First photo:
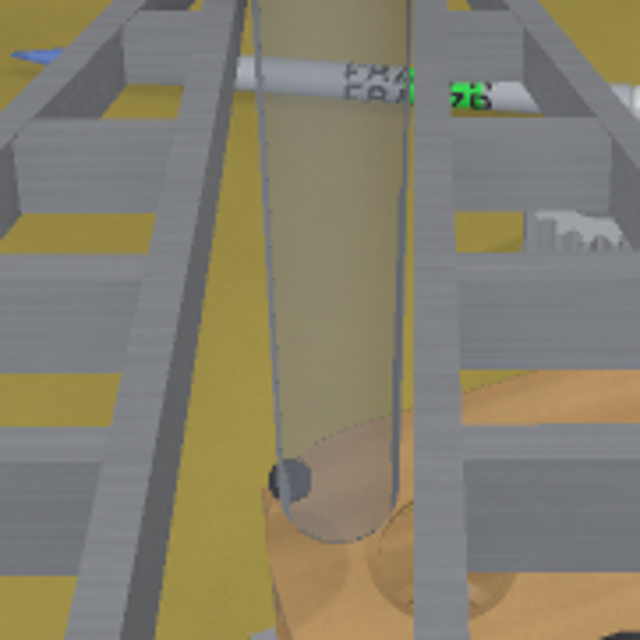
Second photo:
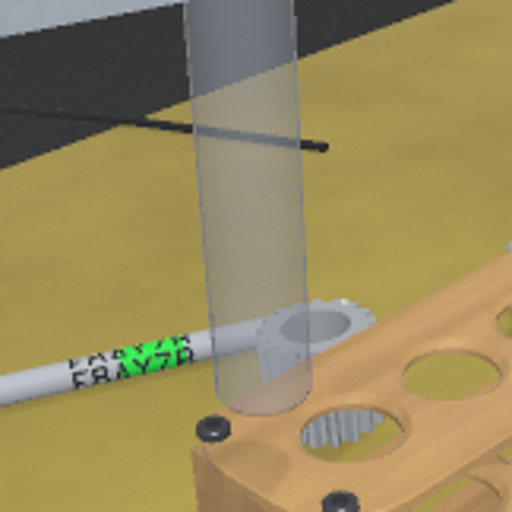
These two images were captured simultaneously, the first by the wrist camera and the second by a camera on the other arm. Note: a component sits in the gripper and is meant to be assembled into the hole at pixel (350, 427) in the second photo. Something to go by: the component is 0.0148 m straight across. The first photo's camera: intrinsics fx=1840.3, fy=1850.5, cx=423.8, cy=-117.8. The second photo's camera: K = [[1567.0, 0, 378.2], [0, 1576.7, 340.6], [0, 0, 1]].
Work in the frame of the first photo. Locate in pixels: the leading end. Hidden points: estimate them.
(339,491)

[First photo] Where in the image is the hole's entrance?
(443,548)

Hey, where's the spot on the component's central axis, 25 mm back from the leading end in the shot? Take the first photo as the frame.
(337,377)

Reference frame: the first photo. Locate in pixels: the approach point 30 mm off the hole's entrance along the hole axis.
(445,415)

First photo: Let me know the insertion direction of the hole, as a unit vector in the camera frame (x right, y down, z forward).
[0.00, 0.74, 0.67]

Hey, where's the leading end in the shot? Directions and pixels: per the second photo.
(264,392)

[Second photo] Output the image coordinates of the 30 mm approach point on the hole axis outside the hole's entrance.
(340,259)

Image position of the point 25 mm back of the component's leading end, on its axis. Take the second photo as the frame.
(254,247)

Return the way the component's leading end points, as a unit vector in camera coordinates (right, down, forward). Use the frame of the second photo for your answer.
[0.02, 0.86, 0.51]

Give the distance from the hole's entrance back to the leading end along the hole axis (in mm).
9.1

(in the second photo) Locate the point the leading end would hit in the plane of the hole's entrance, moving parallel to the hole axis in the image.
(268,441)

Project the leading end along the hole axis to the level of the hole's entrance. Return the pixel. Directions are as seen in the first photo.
(341,529)

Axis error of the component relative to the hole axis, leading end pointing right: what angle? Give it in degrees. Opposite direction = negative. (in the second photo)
-1

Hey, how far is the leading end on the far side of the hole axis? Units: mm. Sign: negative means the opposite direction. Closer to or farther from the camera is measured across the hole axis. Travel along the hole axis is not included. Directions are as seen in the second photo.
-2.1

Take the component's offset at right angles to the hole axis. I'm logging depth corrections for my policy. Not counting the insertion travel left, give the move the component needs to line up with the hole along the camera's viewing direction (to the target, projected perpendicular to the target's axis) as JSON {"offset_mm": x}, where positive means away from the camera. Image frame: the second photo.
{"offset_mm": 2.1}
